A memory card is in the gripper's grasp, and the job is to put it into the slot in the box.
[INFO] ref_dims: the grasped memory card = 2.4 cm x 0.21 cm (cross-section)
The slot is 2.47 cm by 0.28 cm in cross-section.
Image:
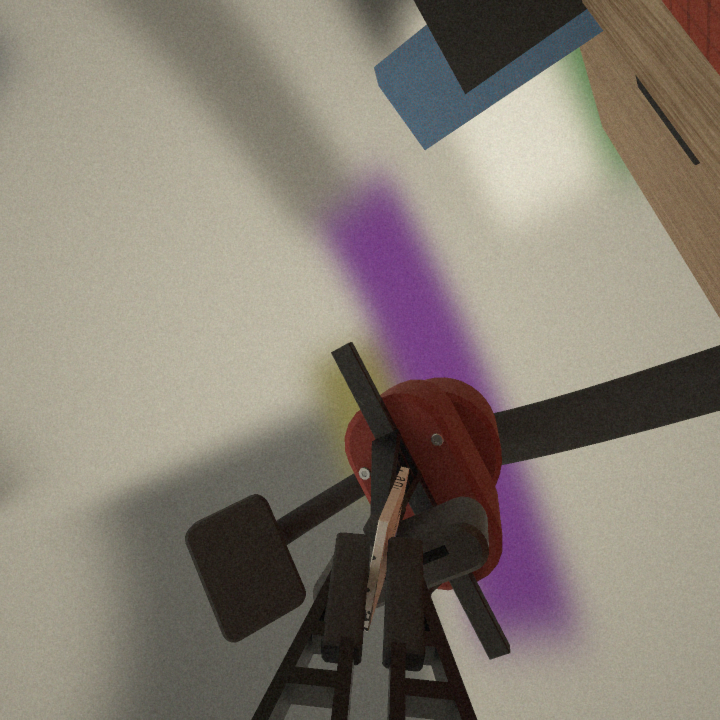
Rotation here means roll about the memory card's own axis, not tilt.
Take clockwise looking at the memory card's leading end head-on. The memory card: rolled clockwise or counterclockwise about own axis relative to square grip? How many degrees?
7 degrees counterclockwise
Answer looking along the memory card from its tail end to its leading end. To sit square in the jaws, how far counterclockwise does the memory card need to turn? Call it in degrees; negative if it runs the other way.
+7
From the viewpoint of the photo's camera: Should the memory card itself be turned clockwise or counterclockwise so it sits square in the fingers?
Counterclockwise
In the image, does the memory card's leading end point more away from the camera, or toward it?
Away
